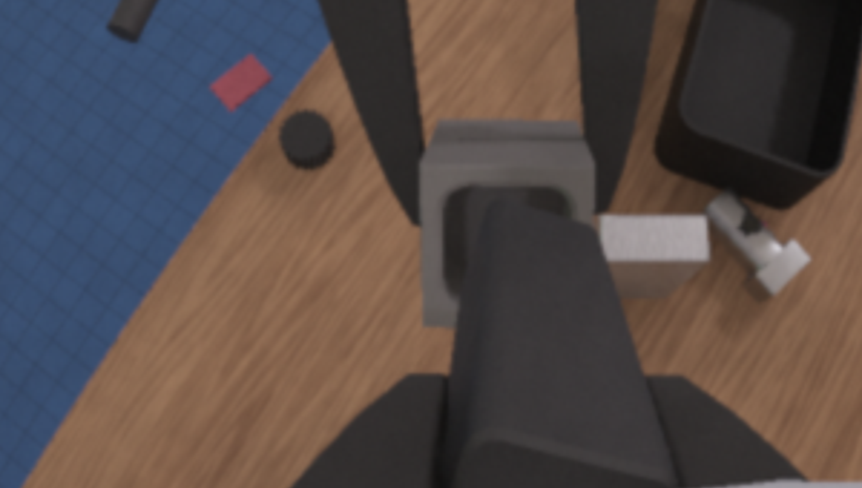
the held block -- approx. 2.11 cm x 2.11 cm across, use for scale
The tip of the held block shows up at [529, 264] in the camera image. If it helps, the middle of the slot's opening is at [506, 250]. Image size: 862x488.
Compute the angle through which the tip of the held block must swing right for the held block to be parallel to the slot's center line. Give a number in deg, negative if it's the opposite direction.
0.1
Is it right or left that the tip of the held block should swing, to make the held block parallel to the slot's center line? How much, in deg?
0.1° right
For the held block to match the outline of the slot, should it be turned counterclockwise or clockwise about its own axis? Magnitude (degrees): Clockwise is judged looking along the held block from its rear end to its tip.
16.9° counterclockwise
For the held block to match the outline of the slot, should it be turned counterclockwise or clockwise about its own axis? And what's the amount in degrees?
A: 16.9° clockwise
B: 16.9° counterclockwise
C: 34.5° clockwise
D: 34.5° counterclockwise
B
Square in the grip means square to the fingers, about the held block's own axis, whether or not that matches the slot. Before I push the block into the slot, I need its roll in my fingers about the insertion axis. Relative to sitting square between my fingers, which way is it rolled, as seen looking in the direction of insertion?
Clockwise
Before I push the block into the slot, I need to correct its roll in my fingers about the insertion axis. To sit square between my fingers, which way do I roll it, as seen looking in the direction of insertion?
Counterclockwise
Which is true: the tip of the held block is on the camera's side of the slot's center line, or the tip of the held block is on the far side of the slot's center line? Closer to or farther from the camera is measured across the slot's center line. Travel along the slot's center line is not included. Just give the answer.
Camera's side
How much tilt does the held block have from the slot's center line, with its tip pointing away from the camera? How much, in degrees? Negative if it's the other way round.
0.6
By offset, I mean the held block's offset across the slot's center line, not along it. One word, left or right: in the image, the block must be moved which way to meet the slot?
left
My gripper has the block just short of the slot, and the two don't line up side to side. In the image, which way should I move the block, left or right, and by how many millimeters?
Left, 4.3 mm
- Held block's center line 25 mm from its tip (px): [532, 316]
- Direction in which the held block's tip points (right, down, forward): [0.00, -0.28, 0.96]
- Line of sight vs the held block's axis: 18.7°
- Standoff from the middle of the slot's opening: 27.3 mm
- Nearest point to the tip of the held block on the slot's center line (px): [506, 297]
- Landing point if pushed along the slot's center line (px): [526, 221]
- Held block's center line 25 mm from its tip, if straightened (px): [532, 317]
